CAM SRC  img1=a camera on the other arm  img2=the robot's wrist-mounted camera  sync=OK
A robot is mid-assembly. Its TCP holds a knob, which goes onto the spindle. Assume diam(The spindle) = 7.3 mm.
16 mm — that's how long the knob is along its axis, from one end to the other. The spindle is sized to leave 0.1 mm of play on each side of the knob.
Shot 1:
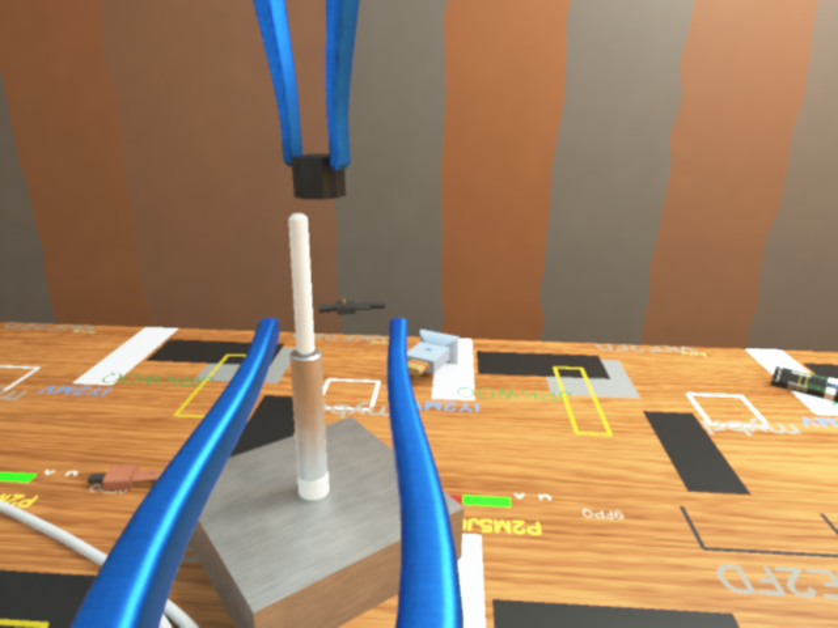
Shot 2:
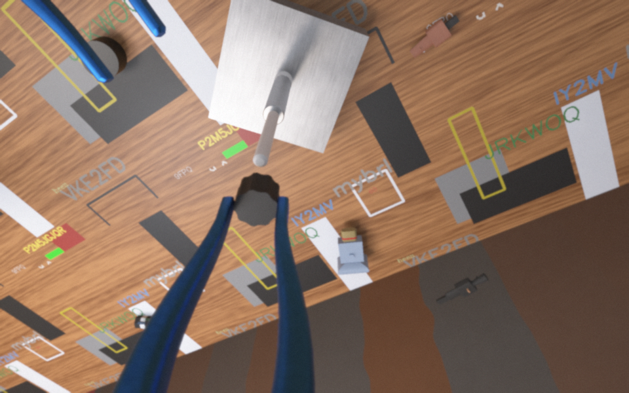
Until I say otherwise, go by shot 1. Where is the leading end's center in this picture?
(320, 196)

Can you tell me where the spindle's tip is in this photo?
(297, 214)

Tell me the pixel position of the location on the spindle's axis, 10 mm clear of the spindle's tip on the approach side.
(296, 188)

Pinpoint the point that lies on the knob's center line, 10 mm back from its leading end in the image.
(318, 171)

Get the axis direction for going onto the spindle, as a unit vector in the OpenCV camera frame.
[-0.01, 0.94, 0.35]

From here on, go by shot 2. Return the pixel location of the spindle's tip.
(259, 162)

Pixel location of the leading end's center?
(259, 190)

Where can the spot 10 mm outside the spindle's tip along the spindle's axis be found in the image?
(257, 172)

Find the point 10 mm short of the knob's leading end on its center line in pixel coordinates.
(257, 201)

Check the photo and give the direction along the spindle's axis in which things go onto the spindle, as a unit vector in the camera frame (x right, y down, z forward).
[0.03, -0.55, 0.83]

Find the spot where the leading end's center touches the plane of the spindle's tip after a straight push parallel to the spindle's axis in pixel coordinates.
(261, 184)

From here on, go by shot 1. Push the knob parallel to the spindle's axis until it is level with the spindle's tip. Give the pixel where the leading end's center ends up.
(320, 209)

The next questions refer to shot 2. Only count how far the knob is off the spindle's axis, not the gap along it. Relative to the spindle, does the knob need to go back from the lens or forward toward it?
Forward toward the lens, 12.3 mm.

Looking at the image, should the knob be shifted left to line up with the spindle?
Yes

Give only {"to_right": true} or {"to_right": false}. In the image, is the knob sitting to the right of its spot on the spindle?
{"to_right": true}

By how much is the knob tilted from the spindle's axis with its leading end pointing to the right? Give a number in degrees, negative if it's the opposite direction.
-2

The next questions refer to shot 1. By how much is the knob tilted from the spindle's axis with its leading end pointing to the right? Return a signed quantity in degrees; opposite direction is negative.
1
